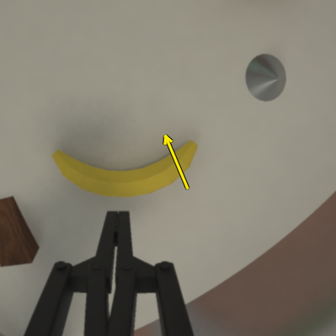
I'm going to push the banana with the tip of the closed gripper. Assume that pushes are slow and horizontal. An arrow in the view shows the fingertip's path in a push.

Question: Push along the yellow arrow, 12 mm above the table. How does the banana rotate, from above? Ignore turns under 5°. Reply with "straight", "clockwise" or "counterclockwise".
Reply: counterclockwise
